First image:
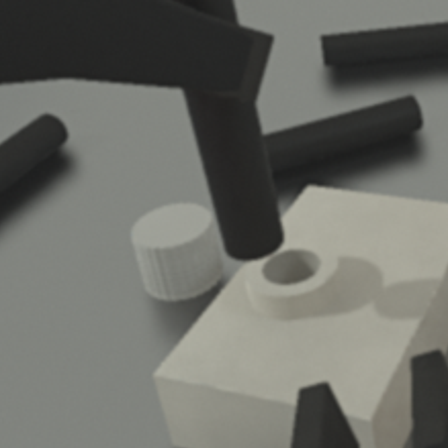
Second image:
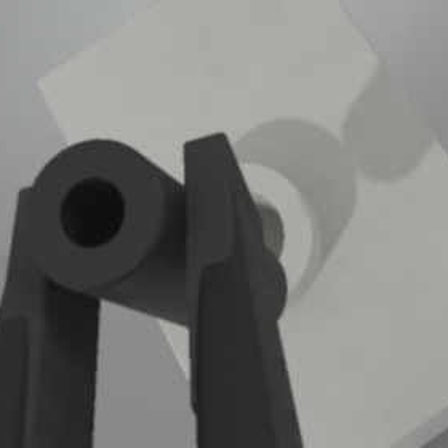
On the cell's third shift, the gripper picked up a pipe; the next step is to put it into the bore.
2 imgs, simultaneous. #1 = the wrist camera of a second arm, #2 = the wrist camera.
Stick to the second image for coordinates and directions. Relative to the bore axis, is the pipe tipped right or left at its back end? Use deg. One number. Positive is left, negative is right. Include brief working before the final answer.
Tip at [238, 289]
50 mm back along its center line: [156, 246]
If it were straight, that would be at [142, 225]
The difference has a component of 14.1 px right
At about 7.45 px/mm, that's 14.1 / 7.45 = 1.9 mm
Its back end leans asin(1.9 / 50) = 2° that way, so its tip points left
Final answer: -2
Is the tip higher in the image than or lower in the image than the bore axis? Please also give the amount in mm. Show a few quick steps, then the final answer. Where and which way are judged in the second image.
Tip at [238, 289], bore at [238, 237]
Gap along the axis ≈ 17.1 mm
Pushed straight in, it lands at [263, 305]
Its miss has a component of 69.2 px toward the bottom of the picture
Scale that way ≈ 5.9 px/mm
Offset = 69.2 / 5.9 = 11.7 mm
Final answer: 11.7 mm lower
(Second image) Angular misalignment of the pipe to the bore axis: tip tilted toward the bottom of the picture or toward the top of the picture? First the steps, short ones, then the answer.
Tip at [238, 289]
50 mm back along its center line: [156, 246]
If it were straight, that would be at [142, 225]
The difference has a component of 21.3 px toward the bottom of the picture
At about 8.06 px/mm, that's 21.3 / 8.06 = 2.6 mm
Its back end leans asin(2.6 / 50) = 3° that way, so its tip points toward the top of the picture
Final answer: Up
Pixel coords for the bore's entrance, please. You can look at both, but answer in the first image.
[291, 266]
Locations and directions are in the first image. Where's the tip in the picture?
[254, 241]
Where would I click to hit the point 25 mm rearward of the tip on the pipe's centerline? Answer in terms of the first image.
[236, 164]
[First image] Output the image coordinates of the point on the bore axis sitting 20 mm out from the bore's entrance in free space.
[281, 208]
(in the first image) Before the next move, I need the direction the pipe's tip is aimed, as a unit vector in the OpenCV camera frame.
[0.08, 0.84, 0.53]
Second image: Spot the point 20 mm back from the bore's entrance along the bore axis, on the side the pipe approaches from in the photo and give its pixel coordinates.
[209, 213]
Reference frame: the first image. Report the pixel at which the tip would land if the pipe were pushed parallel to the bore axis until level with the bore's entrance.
[264, 291]
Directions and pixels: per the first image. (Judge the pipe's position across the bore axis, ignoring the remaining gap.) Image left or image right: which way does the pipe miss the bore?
Image left
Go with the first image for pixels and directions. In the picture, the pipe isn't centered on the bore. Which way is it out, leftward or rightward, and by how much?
Leftward, 8.6 mm
